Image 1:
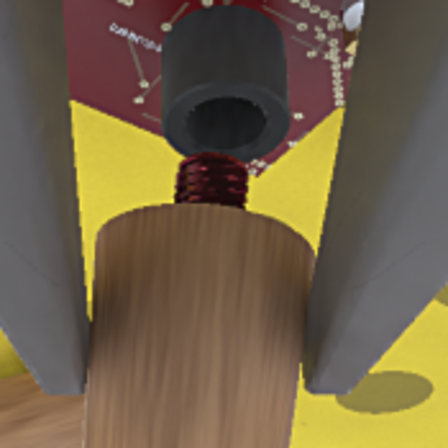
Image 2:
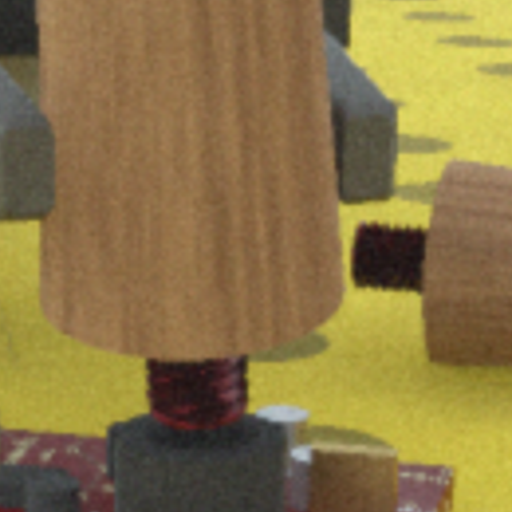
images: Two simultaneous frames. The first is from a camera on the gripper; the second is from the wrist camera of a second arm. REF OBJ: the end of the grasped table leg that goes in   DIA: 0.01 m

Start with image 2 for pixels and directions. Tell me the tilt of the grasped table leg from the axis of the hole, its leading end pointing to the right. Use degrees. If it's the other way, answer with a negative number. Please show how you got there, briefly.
Leading end at x=198, y=407
30 mm back along its center line: x=185, y=113
If it were straight, that would be at x=202, y=96
The difference has a component of 16.4 px to the left
At about 11.02 px/mm, that's 16.4 / 11.02 = 1.5 mm
Its rear end leans asin(1.5 / 30) = 3° that way, so its leading end points to the right
Answer: 3
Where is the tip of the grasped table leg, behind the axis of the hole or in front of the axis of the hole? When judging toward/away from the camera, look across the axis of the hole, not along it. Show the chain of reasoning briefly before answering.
Image 2: leading end at x=198, y=407, hole at x=200, y=431
Image 1: leading end at x=213, y=169, hole at x=226, y=127
Let g be the gap along the axis, d the offset away from image 2's camera, and s the offset to the right in image 2
s ≈ -0.2 mm
In image 2 it looks 2.3 mm out along the axis: 0.95 g + 0.3 d = 2.3
In image 1 it looks 5.4 mm out along the axis: 0.77 g - 0.59 d + 0.26 s = 5.4
Solving: g = 3.8 mm, d = -4.3 mm
Answer: In front
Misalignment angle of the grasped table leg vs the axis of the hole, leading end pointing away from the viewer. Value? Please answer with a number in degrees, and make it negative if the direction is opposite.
11
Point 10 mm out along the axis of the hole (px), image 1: x=228, y=189
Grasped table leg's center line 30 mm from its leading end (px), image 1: x=191, y=384
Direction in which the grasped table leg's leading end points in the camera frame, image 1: [0.11, -0.94, 0.33]
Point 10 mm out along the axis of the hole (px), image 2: x=201, y=333
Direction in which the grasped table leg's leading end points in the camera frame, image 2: [0.00, 0.88, 0.48]
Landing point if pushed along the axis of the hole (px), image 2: x=198, y=444
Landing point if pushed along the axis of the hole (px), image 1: x=212, y=146
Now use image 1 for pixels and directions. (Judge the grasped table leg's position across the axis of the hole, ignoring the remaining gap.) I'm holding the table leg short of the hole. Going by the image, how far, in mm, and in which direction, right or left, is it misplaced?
1.9 mm, left
